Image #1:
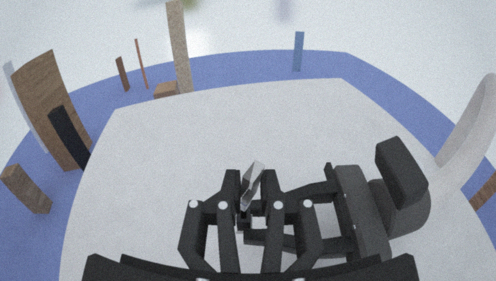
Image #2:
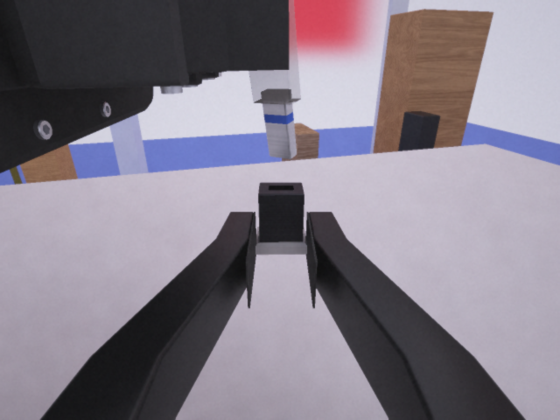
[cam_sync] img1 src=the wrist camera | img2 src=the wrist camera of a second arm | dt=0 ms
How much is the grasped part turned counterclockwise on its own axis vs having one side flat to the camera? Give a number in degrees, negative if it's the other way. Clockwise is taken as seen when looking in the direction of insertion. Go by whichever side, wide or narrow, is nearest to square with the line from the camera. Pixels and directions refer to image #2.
-33
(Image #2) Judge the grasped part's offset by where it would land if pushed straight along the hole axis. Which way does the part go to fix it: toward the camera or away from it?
Away from the camera, 1.5 mm.
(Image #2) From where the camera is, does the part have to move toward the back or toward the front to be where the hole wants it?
back
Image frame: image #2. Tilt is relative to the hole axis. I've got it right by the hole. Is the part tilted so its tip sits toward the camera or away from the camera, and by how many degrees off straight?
Tip away from the camera, 7°
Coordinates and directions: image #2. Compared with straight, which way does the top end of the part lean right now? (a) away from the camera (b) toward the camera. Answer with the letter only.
b
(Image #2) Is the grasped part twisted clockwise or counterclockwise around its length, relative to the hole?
Clockwise
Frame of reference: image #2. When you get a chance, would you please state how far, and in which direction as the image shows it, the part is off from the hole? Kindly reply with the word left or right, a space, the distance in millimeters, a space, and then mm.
right 0.7 mm
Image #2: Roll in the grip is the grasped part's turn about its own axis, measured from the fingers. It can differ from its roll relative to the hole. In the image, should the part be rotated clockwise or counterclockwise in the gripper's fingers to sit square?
counterclockwise
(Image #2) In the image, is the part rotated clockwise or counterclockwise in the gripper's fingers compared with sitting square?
clockwise
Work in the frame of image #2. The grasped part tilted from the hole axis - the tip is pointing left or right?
Right
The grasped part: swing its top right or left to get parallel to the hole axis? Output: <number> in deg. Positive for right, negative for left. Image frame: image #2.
6
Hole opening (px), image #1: (243, 214)
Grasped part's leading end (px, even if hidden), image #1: (245, 206)
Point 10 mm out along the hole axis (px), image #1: (243, 208)
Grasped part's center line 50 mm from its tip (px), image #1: (253, 172)
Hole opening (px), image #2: (281, 187)
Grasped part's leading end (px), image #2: (283, 155)
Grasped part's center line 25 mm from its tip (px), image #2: (274, 76)
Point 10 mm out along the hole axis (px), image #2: (281, 160)
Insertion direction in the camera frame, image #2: [0.00, 0.90, 0.43]
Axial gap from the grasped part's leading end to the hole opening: 1.24 cm
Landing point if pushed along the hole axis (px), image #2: (282, 189)
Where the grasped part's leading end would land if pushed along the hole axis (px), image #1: (245, 213)
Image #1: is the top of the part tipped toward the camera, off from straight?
yes
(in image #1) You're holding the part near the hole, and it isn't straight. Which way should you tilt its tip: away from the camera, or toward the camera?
toward
